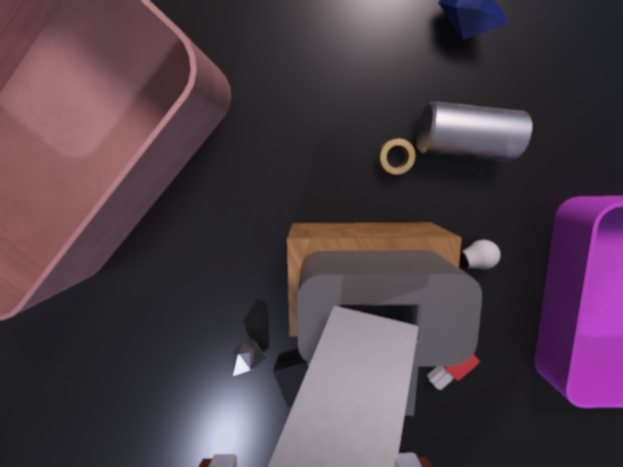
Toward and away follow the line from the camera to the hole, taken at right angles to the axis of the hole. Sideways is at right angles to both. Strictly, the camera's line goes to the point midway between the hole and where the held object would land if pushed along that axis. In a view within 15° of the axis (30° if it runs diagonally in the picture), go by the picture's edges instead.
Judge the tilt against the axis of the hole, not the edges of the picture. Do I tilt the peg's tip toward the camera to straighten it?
No.
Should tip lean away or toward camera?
away
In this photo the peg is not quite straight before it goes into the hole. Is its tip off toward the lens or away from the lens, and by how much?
Toward the lens, 18.5°
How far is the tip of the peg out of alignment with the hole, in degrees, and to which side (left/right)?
29.9 degrees, right
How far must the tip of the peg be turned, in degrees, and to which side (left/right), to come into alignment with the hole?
29.9 degrees, left
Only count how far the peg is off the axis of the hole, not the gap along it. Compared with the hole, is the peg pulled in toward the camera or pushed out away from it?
Pulled in
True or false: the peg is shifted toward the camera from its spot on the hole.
True
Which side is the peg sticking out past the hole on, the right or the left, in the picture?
left
